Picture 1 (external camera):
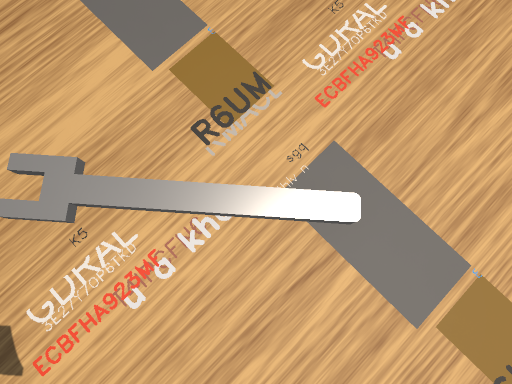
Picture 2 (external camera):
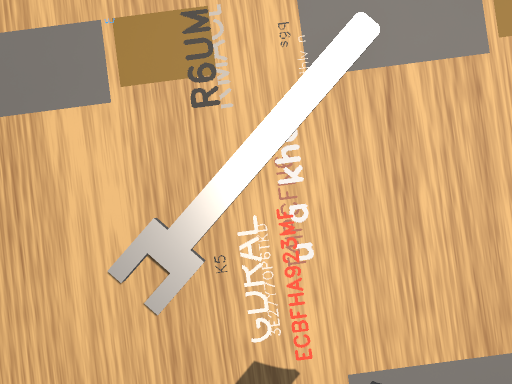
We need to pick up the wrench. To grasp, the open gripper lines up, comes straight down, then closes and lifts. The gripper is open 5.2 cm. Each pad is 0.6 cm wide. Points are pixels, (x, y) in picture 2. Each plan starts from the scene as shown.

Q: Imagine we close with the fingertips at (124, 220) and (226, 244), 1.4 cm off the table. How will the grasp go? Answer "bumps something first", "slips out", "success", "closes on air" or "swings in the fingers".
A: closes on air

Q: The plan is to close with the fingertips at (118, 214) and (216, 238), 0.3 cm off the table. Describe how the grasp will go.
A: It swings in the fingers, since they grip too far from its center of mass.

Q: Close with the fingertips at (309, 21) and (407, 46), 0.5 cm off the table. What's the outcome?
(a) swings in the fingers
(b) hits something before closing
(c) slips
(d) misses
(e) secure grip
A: a
